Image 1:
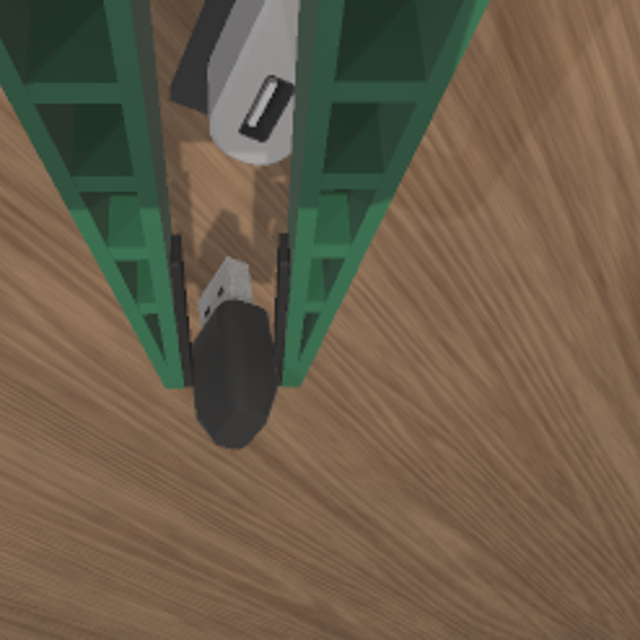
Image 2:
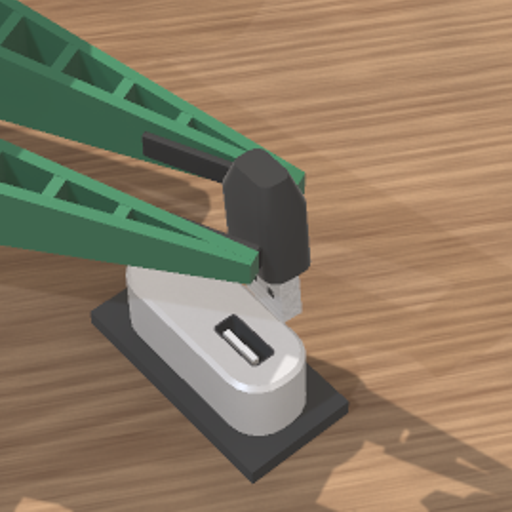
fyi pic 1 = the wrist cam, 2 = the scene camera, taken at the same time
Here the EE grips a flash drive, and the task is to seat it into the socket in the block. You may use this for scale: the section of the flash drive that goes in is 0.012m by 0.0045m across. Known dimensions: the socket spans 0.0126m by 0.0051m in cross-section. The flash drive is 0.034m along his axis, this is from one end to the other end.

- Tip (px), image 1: (222, 282)
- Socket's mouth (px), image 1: (266, 110)
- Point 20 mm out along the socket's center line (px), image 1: (272, 190)
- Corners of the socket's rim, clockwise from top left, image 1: (269, 76), (294, 86), (264, 141), (240, 132)
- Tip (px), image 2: (274, 300)
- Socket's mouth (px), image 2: (244, 340)
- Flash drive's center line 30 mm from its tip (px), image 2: (262, 183)
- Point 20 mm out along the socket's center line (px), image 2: (241, 278)
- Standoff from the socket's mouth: 30 mm
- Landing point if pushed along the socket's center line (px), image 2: (276, 394)
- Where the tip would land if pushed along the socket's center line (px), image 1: (217, 163)
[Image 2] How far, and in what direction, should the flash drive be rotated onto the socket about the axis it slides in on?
4 degrees counterclockwise
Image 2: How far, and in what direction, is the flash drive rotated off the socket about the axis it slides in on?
4 degrees clockwise
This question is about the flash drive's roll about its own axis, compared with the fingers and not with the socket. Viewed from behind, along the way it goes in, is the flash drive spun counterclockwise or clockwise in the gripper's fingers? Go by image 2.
clockwise
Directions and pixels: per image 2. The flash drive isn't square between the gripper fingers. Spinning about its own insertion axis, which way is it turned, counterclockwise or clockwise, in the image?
clockwise
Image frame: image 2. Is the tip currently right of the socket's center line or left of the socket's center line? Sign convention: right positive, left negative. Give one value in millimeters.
6
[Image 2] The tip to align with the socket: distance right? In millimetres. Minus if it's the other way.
-6
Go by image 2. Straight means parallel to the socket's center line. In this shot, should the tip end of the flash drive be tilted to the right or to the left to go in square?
It should be tilted to the left.
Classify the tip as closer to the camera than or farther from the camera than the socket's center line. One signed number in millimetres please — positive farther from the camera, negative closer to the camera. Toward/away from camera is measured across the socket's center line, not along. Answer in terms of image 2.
-14
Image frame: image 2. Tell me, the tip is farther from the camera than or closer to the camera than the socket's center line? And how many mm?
Closer, 14 mm
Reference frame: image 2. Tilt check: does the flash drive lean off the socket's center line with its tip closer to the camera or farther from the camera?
Closer
